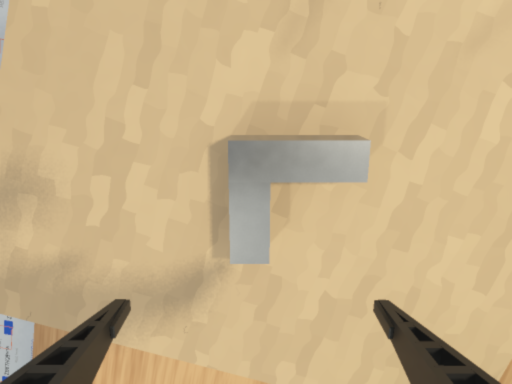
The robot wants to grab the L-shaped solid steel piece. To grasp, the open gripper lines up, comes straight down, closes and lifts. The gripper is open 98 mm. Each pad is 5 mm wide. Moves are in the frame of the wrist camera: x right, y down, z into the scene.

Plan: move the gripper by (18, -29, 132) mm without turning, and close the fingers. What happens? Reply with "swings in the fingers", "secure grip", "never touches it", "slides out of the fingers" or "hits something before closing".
swings in the fingers

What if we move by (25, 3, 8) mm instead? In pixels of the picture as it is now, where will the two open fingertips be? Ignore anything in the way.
(197, 306) and (426, 307)
